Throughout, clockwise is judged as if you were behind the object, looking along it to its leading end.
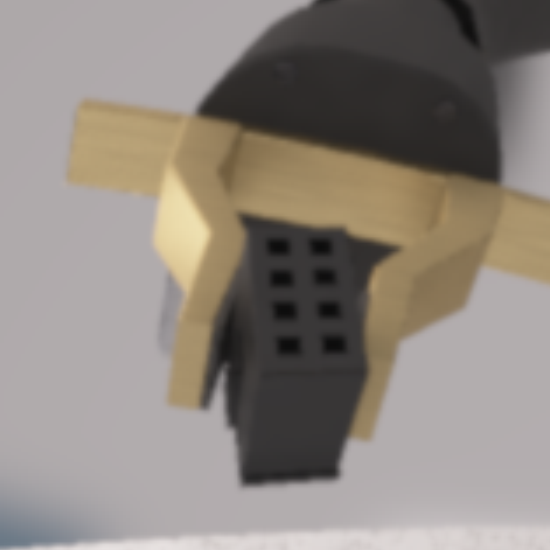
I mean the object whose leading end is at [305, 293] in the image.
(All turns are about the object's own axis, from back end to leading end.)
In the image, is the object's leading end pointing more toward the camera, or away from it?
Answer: Toward
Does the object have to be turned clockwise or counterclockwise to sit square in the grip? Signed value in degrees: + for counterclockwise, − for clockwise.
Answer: 17
